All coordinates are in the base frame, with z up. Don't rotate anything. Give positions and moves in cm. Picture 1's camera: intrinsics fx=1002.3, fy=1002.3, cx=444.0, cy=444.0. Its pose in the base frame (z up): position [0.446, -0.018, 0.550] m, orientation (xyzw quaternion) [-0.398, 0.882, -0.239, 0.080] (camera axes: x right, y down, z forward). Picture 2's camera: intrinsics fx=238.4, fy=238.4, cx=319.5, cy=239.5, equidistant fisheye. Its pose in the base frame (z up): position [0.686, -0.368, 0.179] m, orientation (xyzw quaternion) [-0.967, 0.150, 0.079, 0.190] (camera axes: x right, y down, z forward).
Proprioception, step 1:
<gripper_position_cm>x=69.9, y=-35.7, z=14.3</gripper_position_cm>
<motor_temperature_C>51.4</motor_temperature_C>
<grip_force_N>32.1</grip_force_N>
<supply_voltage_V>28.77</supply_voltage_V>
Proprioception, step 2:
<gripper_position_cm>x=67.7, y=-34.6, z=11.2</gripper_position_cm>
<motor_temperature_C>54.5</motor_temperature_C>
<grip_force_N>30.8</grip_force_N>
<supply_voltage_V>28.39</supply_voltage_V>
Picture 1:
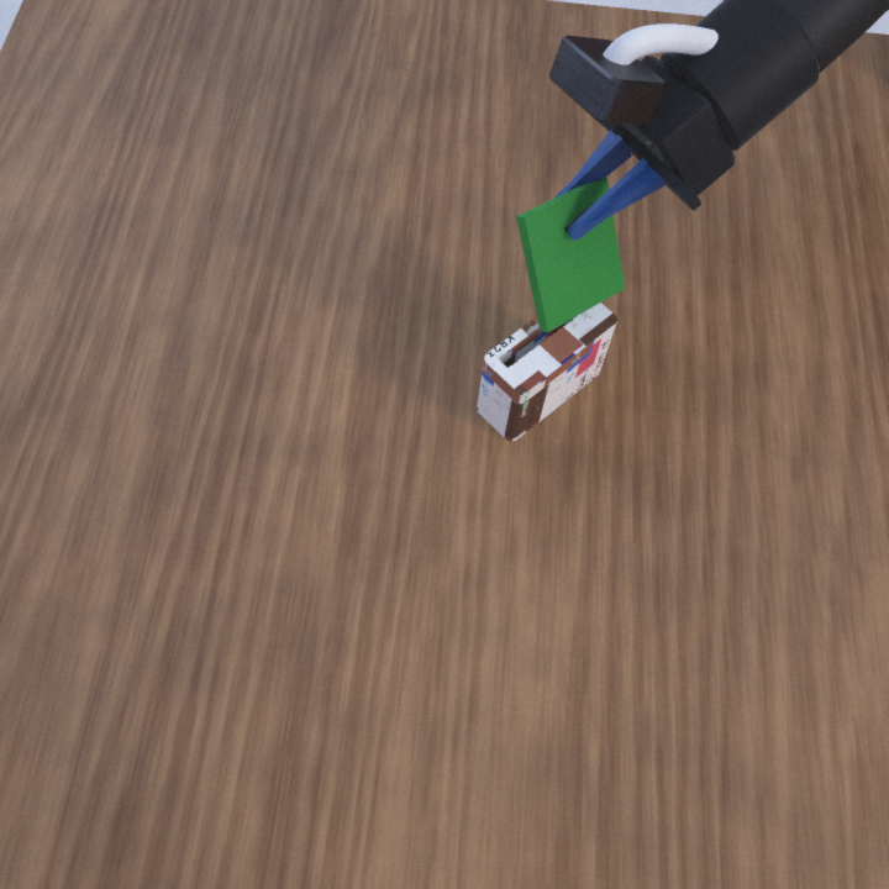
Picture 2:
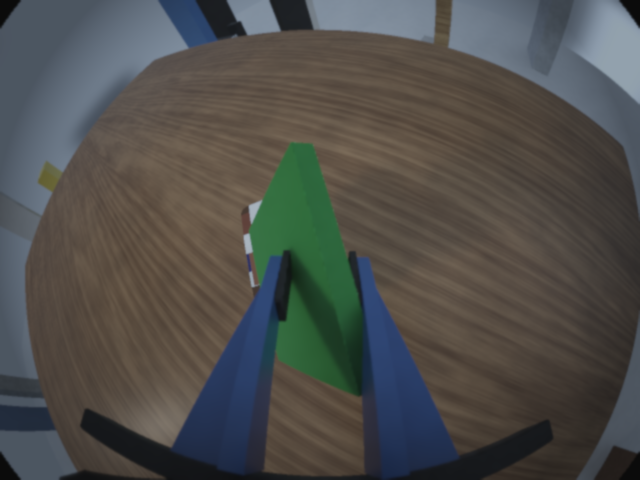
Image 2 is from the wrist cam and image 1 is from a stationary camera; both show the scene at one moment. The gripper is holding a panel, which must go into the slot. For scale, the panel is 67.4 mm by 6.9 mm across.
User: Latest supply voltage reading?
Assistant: 28.39 V
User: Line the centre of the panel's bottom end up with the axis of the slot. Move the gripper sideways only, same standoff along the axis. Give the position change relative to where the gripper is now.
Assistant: x=0.9, y=2.2, z=0.0
